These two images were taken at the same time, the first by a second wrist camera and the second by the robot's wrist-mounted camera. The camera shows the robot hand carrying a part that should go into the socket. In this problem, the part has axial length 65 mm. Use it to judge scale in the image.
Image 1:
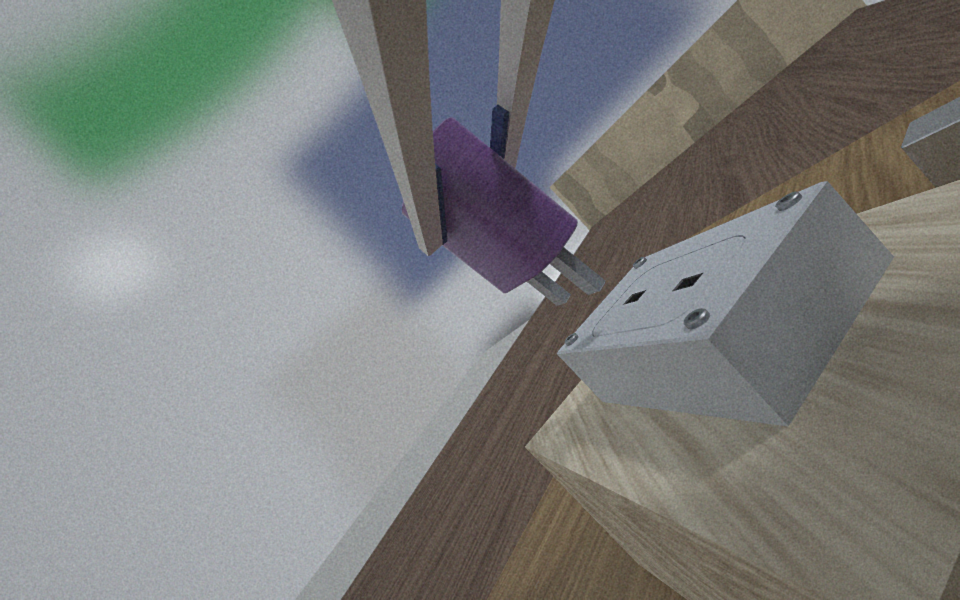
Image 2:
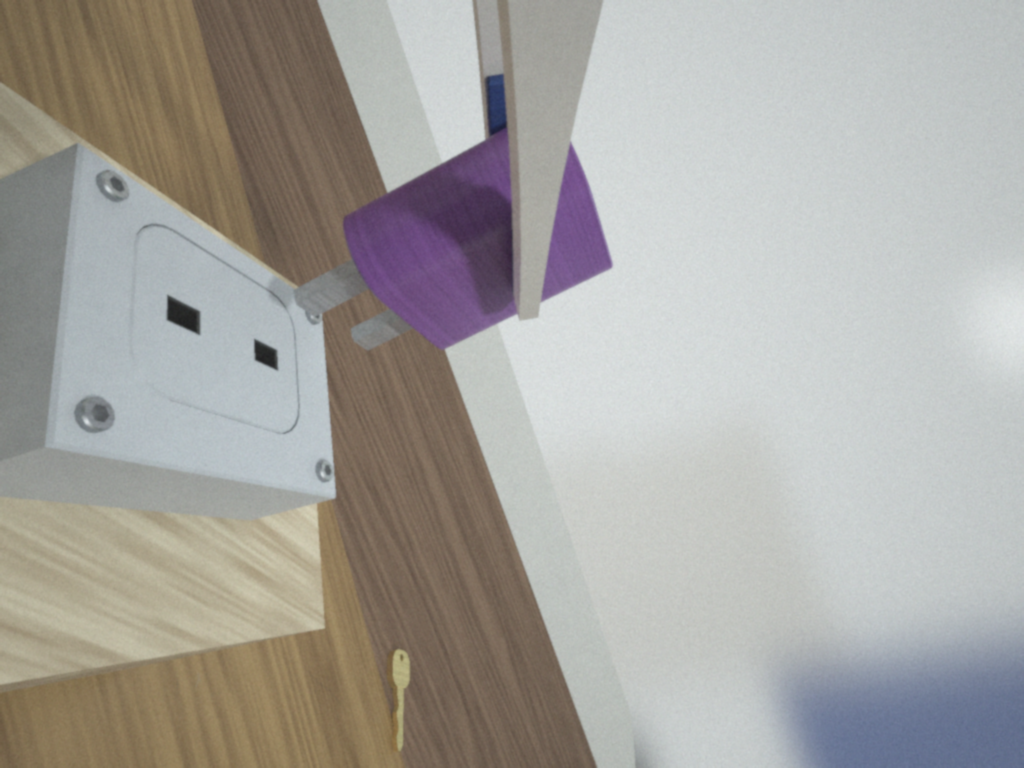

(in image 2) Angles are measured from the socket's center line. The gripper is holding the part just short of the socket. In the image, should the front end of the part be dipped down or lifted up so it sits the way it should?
up
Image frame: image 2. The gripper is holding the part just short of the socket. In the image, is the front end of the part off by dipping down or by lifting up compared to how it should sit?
down
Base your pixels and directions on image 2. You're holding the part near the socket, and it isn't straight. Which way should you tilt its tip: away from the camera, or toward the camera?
away
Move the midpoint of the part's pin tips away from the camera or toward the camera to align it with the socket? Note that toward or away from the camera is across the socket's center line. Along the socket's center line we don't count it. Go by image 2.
Toward
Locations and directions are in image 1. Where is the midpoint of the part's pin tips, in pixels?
(579, 295)
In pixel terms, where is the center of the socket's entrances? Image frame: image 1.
(658, 290)
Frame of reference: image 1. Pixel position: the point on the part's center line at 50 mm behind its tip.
(460, 200)
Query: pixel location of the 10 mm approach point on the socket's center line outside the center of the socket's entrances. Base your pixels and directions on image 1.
(635, 265)
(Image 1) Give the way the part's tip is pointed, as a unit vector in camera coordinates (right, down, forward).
[0.79, 0.61, 0.09]
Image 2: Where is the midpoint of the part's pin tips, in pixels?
(332, 323)
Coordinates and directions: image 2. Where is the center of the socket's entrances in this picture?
(228, 337)
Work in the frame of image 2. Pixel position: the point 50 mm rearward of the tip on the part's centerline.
(523, 226)
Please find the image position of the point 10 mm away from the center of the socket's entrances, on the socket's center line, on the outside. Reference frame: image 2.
(270, 322)
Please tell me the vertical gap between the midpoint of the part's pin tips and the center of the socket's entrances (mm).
11 mm
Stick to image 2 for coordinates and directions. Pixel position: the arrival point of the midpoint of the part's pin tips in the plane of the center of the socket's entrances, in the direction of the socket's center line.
(292, 337)
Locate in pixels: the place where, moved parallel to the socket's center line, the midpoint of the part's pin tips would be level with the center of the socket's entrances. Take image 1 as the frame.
(602, 319)
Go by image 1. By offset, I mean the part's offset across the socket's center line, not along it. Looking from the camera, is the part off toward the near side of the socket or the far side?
Far side
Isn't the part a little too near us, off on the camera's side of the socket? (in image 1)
No
